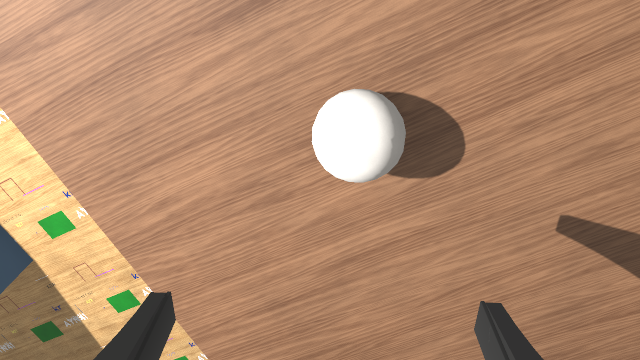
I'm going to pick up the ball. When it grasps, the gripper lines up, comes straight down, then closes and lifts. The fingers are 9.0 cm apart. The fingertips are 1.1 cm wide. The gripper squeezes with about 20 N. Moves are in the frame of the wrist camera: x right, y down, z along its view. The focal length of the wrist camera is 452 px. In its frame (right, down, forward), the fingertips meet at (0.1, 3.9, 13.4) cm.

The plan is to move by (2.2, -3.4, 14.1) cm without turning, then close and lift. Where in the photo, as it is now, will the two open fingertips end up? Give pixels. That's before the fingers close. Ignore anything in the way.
(284, 185) and (432, 189)

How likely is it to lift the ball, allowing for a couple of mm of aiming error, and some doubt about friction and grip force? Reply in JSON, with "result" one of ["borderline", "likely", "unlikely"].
{"result": "unlikely"}
